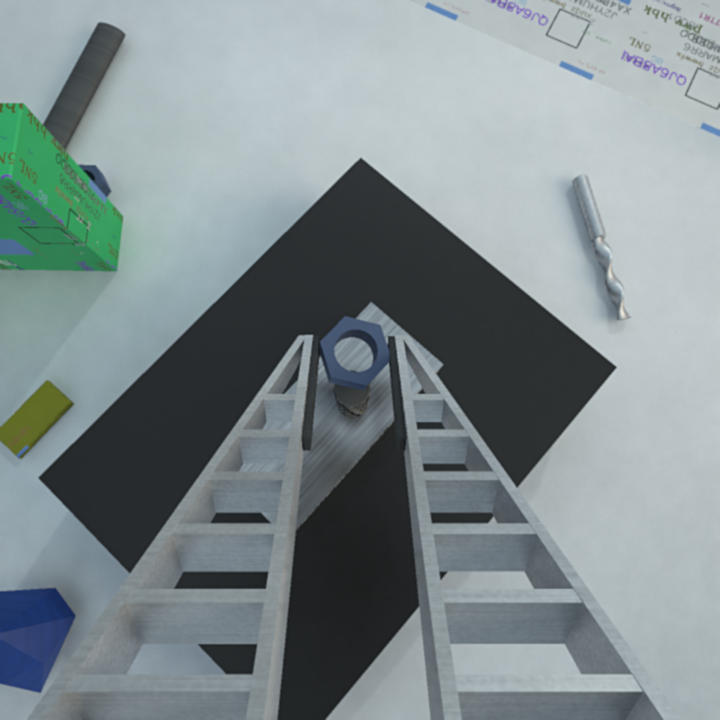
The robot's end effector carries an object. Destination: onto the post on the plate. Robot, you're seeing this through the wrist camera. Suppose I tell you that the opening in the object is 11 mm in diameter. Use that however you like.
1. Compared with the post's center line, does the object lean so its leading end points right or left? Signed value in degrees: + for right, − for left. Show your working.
Leading end at [352, 357]
10 mm back along its center line: [356, 349]
If it were straight, that would be at [352, 348]
The difference has a component of 4.5 px right
At about 4.04 px/mm, that's 4.5 / 4.04 = 1.1 mm
Its top leans asin(1.1 / 10) = 6° that way, so its leading end points left
=> -6

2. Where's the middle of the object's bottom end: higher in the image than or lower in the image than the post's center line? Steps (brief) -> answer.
Leading end at [352, 357], post at [352, 388]
Gap along the axis ≈ 1.1 mm
Pushed straight on, it lands at [352, 358]
Its miss has a component of 30.1 px up in the image
Scale that way ≈ 3.7 px/mm
Offset = 30.1 / 3.7 = 8.1 mm
=> Higher

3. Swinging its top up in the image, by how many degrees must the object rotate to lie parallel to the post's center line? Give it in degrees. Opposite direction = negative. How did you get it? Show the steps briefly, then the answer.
Leading end at [352, 357]
10 mm back along its center line: [356, 349]
If it were straight, that would be at [352, 348]
The difference has a component of 0.2 px down in the image
At about 3.93 px/mm, that's 0.2 / 3.93 = 0.1 mm
Its top leans asin(0.1 / 10) = 1° that way, so its leading end points up in the image
=> 1
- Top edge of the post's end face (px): [352, 370]
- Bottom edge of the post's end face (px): [352, 406]
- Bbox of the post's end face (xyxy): [333, 370, 370, 406]
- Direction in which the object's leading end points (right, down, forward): [-0.11, 0.20, 0.97]
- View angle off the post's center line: 9°
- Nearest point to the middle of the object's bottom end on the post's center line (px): [352, 387]
